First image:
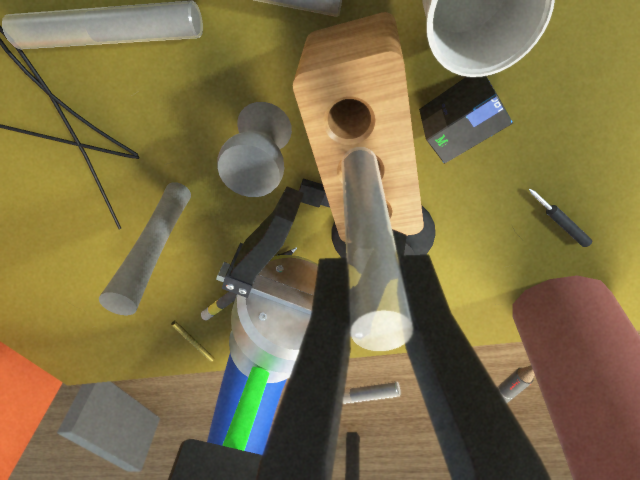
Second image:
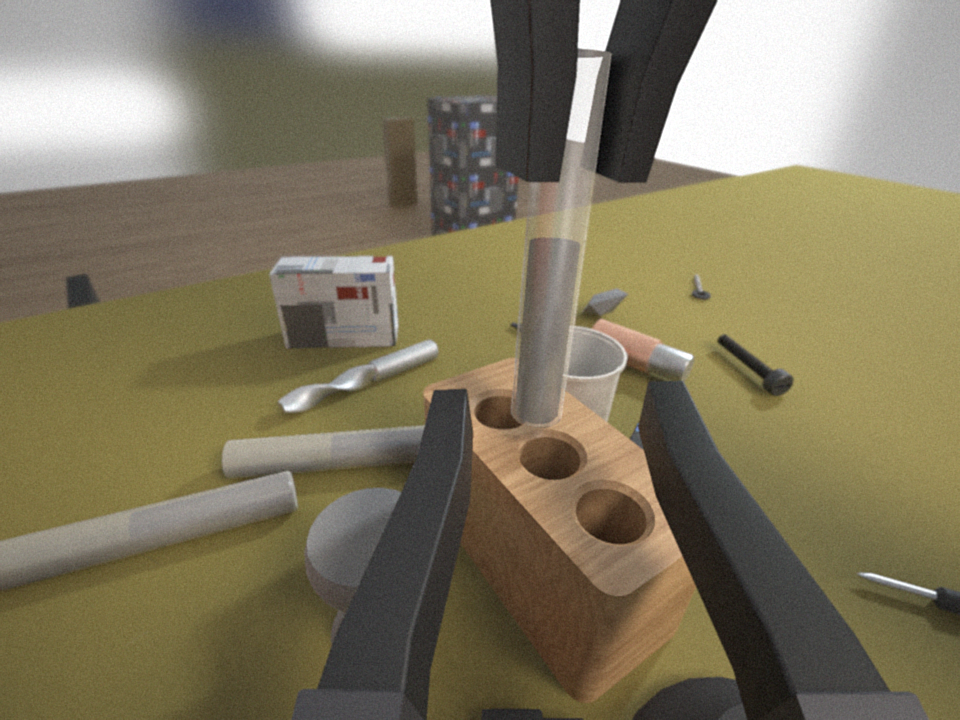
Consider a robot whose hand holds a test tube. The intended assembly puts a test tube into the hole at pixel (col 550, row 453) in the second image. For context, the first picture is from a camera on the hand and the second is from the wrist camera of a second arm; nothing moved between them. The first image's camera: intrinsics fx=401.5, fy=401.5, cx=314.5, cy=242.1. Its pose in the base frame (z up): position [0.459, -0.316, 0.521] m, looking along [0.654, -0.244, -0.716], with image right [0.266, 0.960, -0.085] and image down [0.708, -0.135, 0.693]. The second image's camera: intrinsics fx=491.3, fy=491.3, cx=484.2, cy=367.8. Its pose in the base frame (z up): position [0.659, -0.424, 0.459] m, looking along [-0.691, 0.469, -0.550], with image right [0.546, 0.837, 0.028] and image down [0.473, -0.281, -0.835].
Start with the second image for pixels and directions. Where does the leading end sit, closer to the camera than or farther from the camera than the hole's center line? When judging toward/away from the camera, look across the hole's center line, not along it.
Farther
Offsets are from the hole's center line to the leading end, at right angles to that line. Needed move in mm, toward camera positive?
8.4 mm
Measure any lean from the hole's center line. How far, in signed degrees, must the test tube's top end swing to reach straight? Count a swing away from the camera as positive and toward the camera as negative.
-7°
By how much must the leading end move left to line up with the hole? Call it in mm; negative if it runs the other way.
-6.2
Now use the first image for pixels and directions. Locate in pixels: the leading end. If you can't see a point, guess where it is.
[359, 162]
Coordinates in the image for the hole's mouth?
[360, 171]
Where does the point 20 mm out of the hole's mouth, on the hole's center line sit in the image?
[360, 195]
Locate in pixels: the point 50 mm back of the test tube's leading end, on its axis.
[367, 222]
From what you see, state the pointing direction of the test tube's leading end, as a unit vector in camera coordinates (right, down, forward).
[0.03, -0.61, 0.79]
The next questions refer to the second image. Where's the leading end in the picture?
[535, 415]
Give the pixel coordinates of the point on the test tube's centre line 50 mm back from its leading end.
[552, 267]
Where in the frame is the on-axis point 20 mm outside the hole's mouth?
[556, 404]
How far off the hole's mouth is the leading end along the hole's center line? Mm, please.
8.0 mm
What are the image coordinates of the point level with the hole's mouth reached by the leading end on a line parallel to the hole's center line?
[533, 433]
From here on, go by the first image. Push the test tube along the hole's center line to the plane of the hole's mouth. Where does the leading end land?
[359, 153]
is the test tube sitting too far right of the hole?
no
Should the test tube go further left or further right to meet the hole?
right
